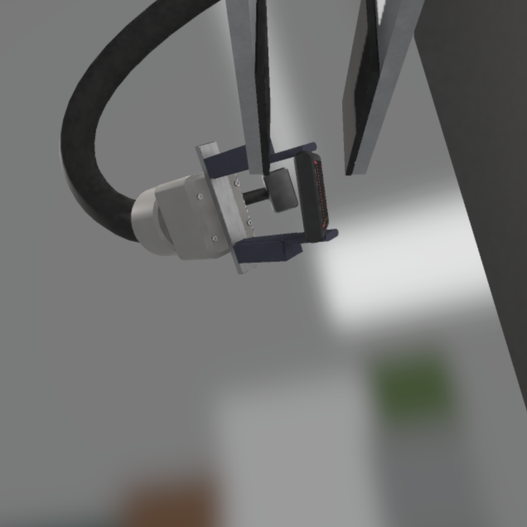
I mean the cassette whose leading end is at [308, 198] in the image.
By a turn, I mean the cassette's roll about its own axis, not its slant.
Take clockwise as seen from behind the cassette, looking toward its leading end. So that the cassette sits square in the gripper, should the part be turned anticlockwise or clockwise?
Clockwise
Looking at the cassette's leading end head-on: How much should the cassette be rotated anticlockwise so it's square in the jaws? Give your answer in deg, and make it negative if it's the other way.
6.7
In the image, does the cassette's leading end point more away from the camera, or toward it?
Toward
